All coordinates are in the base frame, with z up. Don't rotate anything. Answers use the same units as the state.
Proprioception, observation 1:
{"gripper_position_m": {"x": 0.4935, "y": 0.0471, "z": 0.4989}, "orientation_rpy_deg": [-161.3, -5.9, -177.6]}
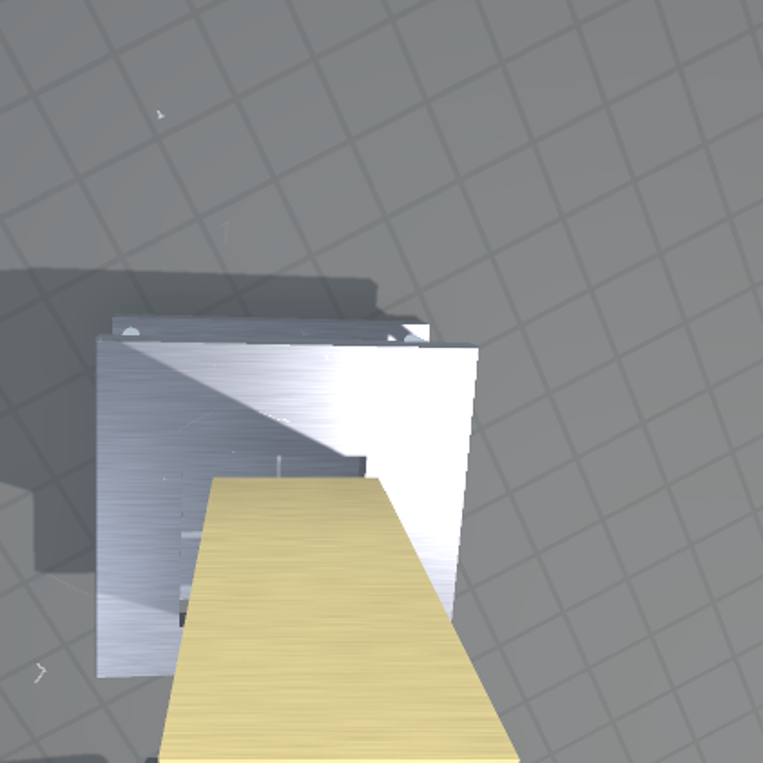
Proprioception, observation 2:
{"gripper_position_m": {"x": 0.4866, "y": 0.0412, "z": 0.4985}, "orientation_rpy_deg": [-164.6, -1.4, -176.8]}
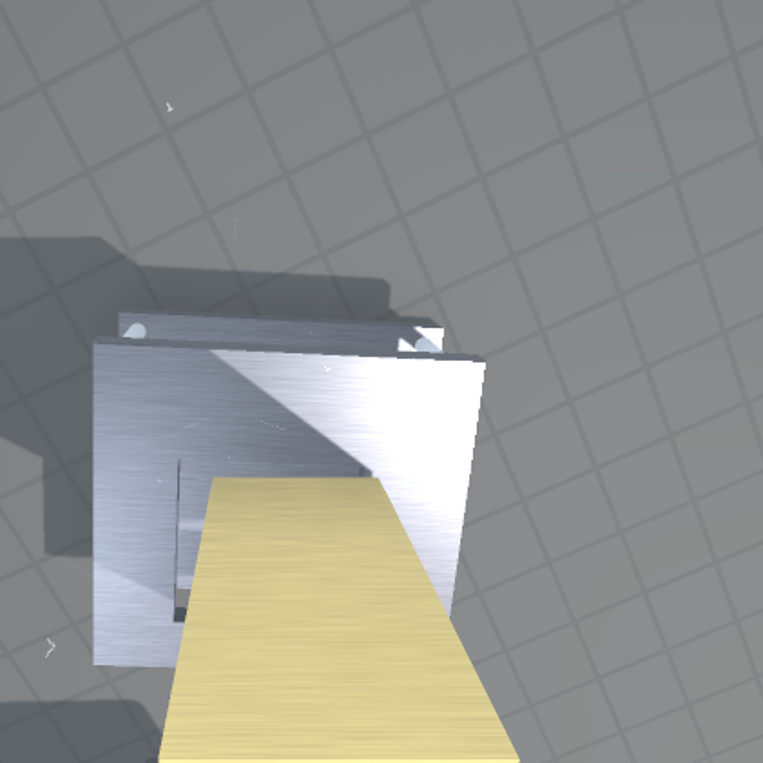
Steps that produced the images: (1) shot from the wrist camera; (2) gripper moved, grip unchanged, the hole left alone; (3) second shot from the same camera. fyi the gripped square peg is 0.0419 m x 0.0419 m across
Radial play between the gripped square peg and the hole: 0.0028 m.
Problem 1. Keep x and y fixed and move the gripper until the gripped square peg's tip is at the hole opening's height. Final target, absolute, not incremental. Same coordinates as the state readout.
{"x": 0.4866, "y": 0.0412, "z": 0.4961}

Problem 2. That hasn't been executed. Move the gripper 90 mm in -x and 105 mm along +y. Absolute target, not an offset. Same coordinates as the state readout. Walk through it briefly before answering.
Now at {"x": 0.4866, "y": 0.0412, "z": 0.4985}
Move by {"x": -0.0900, "y": 0.1050, "z": 0.0000}
x: 0.4866 - 0.0900 = 0.3966
y: 0.0412 + 0.1050 = 0.1462
z: 0.4985 + 0.0000 = 0.4985
Answer: {"x": 0.3966, "y": 0.1462, "z": 0.4985}

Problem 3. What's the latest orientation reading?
[-164.6, -1.4, -176.8]
